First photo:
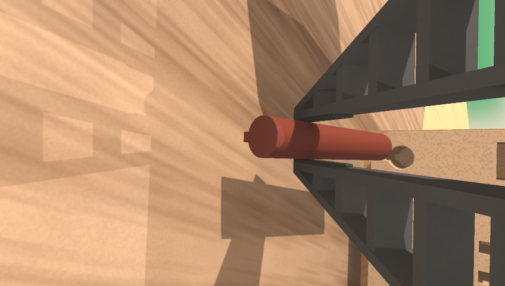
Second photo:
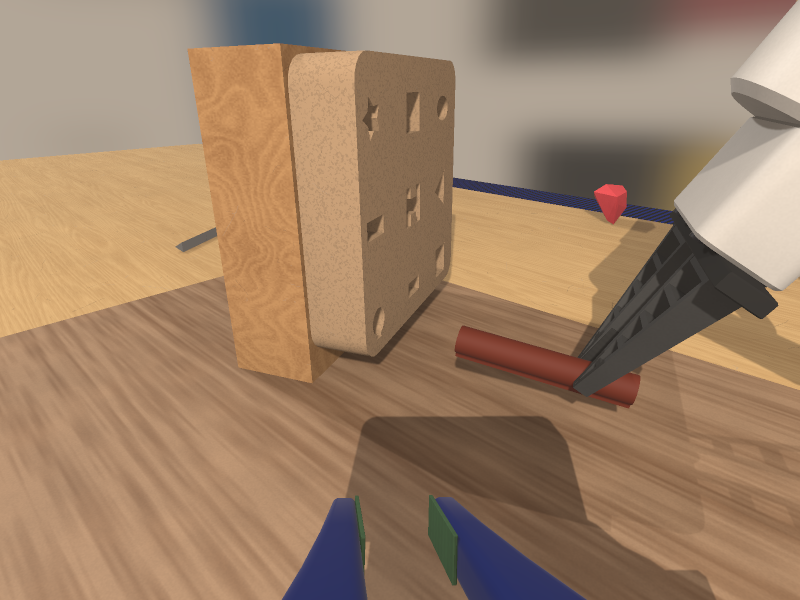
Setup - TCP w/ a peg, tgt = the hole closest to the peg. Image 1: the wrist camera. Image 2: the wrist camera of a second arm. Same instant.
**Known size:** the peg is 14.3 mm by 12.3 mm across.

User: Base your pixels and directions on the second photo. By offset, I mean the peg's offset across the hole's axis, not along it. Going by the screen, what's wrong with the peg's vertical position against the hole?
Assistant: It's low
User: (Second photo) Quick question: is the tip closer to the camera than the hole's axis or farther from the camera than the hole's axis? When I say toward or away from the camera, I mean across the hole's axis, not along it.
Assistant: Closer
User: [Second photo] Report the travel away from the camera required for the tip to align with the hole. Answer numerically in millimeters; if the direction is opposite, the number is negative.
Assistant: 4.0
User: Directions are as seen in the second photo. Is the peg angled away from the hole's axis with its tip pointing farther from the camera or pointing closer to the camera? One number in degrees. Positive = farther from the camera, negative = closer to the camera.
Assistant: -3
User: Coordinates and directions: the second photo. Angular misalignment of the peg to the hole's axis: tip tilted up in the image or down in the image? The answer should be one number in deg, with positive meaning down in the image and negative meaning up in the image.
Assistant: -7
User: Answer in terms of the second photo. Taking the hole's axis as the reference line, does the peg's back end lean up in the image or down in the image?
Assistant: Down
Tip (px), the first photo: [378, 146]
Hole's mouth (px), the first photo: [400, 157]
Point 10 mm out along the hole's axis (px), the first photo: [396, 157]
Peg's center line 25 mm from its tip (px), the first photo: [349, 144]
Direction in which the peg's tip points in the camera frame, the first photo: [0.75, 0.04, 0.66]
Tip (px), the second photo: [459, 338]
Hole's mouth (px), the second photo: [378, 321]
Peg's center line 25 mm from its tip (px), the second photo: [515, 355]
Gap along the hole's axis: 40.4 mm
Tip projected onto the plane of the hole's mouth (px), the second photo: [375, 325]
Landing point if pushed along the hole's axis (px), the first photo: [401, 149]
